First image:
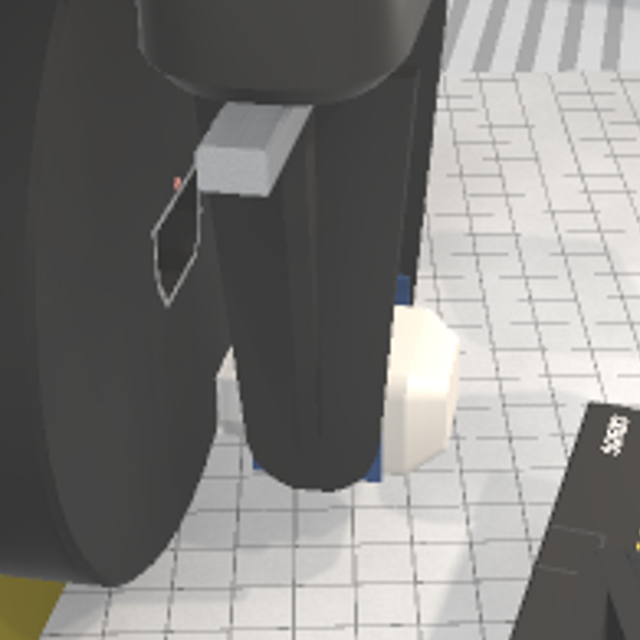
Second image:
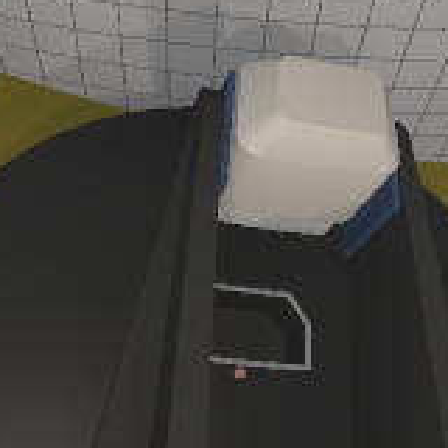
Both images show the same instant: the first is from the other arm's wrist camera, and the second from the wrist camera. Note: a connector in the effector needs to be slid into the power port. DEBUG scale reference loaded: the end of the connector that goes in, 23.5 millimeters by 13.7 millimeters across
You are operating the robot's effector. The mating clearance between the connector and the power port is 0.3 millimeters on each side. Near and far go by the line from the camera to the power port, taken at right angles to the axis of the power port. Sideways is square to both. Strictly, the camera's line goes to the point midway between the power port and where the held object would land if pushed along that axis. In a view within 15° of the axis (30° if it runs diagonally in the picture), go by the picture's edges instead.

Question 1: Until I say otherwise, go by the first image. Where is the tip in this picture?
(234, 373)

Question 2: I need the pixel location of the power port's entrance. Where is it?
(179, 237)

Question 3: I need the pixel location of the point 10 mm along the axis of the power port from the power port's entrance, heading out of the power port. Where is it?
(238, 242)

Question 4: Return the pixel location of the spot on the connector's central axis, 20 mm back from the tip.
(350, 384)

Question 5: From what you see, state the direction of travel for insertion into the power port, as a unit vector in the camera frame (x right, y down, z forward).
[-0.99, -0.08, 0.12]

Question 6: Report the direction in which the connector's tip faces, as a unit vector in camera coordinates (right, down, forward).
[-0.99, -0.08, 0.12]

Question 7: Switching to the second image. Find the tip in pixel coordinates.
(264, 198)

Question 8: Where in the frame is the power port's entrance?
(241, 325)

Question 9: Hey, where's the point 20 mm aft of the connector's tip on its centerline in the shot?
(297, 149)

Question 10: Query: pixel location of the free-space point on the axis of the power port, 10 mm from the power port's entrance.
(257, 312)

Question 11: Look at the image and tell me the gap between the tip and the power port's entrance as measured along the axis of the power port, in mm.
8.5

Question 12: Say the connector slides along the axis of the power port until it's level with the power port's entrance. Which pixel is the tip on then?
(252, 215)

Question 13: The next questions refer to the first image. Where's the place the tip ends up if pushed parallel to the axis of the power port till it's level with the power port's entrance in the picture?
(186, 368)

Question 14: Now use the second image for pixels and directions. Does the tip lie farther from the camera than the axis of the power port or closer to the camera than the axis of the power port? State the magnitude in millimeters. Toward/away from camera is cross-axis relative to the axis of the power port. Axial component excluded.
21.6 mm farther

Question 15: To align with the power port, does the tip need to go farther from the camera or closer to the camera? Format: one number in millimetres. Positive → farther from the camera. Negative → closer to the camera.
-21.6
